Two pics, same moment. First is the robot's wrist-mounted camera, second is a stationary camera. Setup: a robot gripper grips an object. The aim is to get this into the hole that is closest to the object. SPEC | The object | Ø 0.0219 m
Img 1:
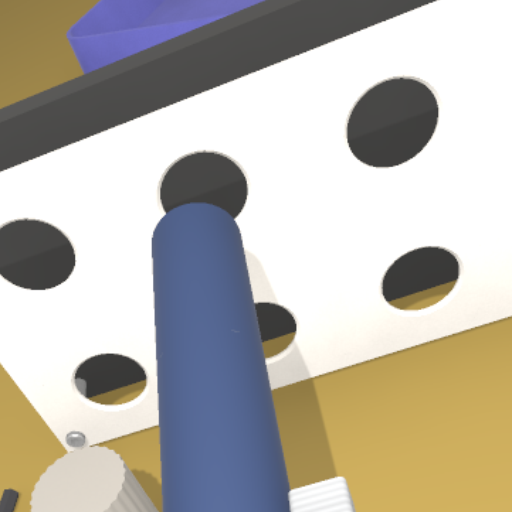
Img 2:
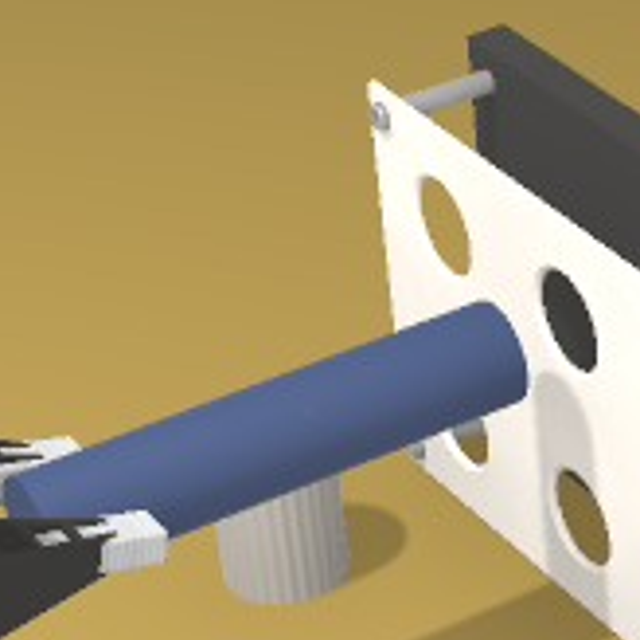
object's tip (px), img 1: (196, 243)
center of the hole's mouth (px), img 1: (204, 196)
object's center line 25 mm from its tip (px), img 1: (204, 305)
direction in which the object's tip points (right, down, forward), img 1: [-0.08, -0.72, 0.69]
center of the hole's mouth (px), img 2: (565, 322)
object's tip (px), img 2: (499, 351)
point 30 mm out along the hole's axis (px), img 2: (437, 371)
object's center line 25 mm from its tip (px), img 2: (391, 392)
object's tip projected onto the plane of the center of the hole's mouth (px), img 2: (554, 330)
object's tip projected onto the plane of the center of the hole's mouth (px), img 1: (193, 215)
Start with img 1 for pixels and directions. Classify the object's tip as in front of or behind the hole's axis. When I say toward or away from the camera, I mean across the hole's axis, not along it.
behind
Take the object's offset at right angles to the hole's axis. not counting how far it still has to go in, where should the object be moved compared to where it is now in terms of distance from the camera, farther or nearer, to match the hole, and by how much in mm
nearer, 4.8 mm
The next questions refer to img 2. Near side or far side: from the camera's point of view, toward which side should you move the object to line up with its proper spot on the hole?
Near side
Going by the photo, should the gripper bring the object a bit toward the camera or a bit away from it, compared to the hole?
A bit toward the camera, 5.9 mm.
